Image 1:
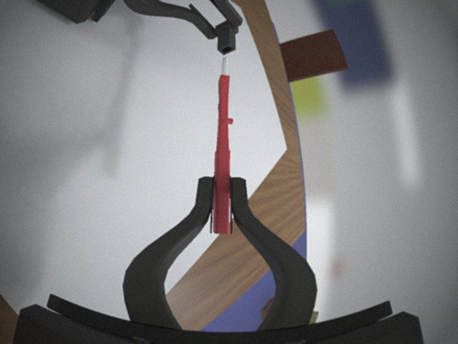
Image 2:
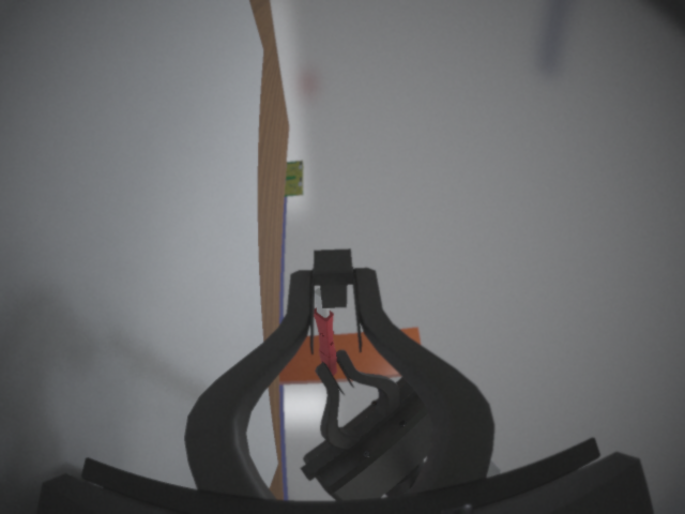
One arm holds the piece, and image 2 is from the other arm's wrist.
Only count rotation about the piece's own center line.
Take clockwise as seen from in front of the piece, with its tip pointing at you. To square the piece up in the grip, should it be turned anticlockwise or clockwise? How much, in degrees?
clockwise, 12 degrees
